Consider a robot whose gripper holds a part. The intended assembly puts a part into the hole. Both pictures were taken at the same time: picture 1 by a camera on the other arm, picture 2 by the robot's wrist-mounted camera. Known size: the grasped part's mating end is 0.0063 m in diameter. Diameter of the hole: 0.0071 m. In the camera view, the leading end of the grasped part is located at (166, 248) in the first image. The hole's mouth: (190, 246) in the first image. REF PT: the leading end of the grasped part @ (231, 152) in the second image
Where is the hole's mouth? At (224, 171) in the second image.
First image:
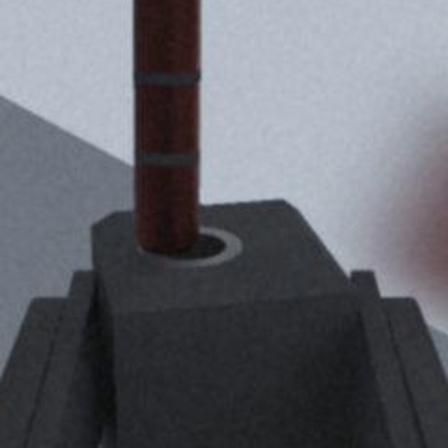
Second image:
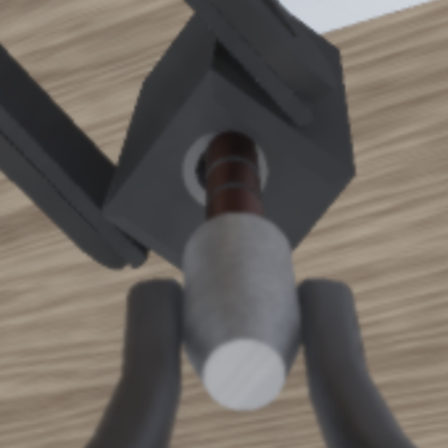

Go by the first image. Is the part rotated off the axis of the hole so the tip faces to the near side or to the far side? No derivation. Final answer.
Near side

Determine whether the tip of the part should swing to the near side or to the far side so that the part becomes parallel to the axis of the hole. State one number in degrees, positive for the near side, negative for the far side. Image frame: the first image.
-6

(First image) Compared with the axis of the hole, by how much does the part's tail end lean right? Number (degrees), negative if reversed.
1

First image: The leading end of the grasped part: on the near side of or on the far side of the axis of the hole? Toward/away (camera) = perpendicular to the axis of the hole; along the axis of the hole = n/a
Near side

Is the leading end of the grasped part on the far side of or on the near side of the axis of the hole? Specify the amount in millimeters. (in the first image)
1.2 mm to the near side
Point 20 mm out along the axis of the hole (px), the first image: (186, 45)
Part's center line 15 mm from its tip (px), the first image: (167, 95)
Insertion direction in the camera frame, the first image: [0.01, 0.95, 0.32]
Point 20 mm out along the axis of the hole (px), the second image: (218, 227)
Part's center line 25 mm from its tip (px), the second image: (236, 242)
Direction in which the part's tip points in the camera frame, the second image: [0.00, -0.47, 0.88]
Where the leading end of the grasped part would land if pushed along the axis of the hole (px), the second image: (231, 151)
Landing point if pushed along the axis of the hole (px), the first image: (166, 251)
